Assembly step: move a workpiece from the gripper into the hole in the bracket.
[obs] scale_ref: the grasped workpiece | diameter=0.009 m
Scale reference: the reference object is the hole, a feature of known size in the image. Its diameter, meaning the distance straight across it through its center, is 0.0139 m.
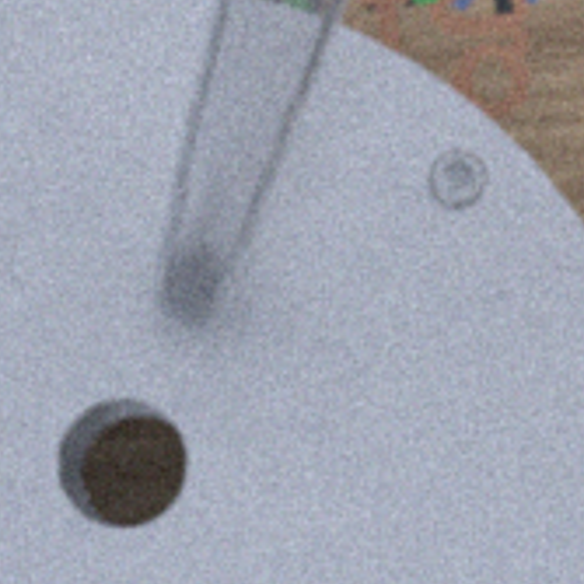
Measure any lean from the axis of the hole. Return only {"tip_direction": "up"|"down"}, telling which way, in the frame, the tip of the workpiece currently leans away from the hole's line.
{"tip_direction": "down"}
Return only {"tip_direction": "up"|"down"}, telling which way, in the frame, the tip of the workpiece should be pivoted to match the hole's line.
{"tip_direction": "up"}
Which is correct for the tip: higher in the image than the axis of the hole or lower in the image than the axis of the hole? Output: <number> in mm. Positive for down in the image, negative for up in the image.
-18.9
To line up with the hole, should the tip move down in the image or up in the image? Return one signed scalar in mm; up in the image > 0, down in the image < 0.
-18.9
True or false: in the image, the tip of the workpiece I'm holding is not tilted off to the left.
False
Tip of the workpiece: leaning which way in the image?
Left
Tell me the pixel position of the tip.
(191, 285)
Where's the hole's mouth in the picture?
(122, 463)
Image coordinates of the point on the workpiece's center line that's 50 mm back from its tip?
(256, 72)
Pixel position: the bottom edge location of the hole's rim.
(120, 528)
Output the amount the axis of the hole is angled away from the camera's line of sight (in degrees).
8°
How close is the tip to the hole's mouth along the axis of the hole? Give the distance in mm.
Hard to tell when looking along the axis: probably 0 to 7 mm. A look from the side would help.
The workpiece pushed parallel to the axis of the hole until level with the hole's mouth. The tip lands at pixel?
(192, 287)
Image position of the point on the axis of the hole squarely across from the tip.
(120, 462)
